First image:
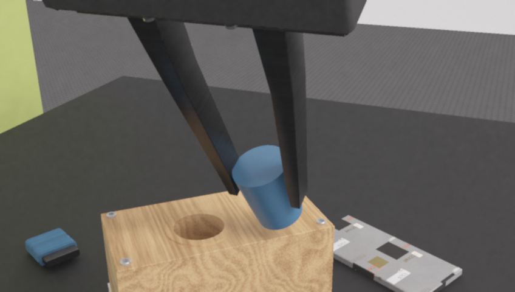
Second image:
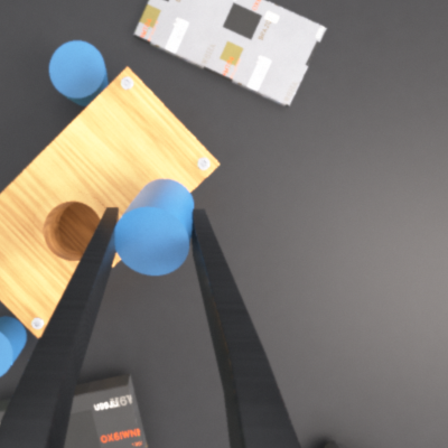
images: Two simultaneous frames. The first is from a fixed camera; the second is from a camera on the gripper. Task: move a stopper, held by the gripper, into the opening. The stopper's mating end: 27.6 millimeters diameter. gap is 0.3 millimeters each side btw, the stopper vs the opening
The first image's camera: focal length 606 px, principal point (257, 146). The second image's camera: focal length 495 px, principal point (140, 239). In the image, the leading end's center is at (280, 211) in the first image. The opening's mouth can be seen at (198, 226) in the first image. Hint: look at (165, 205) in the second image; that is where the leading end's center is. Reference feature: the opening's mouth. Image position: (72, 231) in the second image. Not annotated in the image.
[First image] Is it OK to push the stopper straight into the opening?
Not yet. Tilt the stopper's tail end 18 deg right and 17 deg farther from the camera, pivoting on its leading end. Move the stopper 44 mm left and 8 mm farther from the camera. Then push it straight in.
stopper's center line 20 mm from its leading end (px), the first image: (268, 186)
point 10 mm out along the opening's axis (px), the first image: (198, 210)
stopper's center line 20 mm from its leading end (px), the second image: (157, 224)
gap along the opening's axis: 12 mm
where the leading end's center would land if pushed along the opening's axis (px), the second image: (165, 204)
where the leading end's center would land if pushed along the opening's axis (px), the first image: (280, 231)

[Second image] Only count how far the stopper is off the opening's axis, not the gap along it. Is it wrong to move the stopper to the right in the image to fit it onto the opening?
Yes

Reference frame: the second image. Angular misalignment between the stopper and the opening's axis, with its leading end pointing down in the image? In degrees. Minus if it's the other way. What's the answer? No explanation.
-23

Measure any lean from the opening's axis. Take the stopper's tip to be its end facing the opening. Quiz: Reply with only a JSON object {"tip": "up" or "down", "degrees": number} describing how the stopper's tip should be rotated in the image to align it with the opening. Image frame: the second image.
{"tip": "down", "degrees": 23}

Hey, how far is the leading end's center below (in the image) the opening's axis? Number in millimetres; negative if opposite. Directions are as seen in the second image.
-12

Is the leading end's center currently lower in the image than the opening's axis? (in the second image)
no
